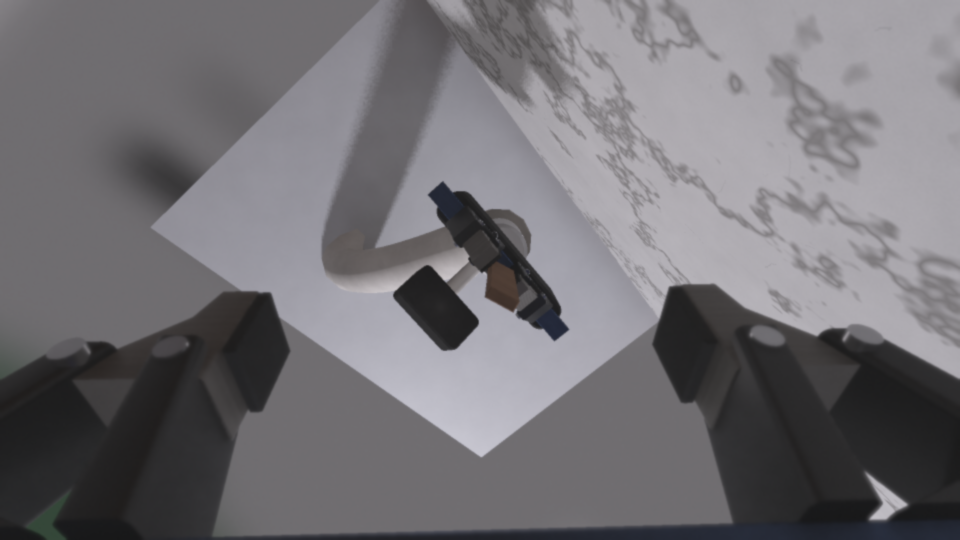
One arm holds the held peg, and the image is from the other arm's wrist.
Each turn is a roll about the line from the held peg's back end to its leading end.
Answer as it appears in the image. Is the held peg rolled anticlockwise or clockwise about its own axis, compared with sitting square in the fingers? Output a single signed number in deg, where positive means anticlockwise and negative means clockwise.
+20.7
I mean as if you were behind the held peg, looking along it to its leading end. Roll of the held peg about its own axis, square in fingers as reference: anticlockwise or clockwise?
clockwise
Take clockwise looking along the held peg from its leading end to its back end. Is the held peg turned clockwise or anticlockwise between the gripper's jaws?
anticlockwise
